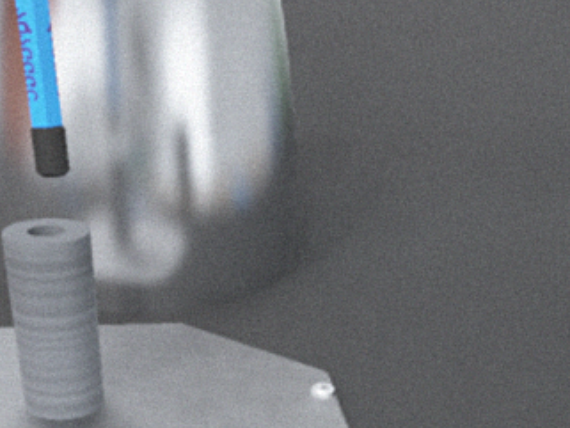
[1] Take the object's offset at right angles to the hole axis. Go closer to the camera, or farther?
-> Closer.
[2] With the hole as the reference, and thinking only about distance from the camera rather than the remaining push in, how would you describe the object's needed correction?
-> Closer to the camera
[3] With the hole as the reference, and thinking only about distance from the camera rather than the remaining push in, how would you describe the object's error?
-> Further from the camera than the target
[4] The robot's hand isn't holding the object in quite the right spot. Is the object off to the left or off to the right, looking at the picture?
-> It's off to the right.
